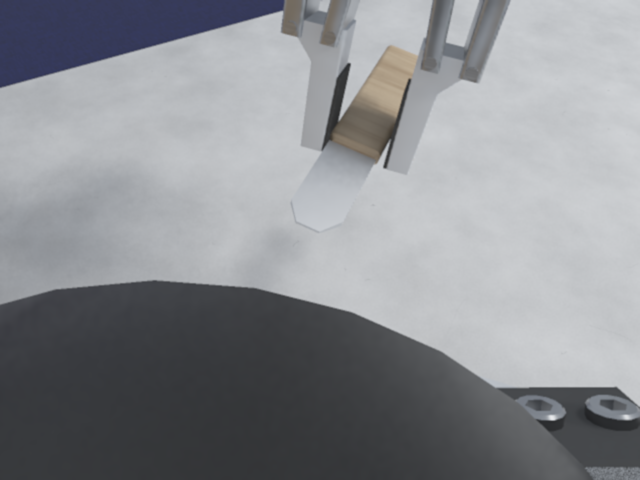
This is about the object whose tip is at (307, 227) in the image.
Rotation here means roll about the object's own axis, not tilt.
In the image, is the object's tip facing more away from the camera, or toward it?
toward

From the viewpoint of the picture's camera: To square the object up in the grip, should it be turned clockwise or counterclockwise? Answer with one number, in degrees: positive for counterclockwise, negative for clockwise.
+4
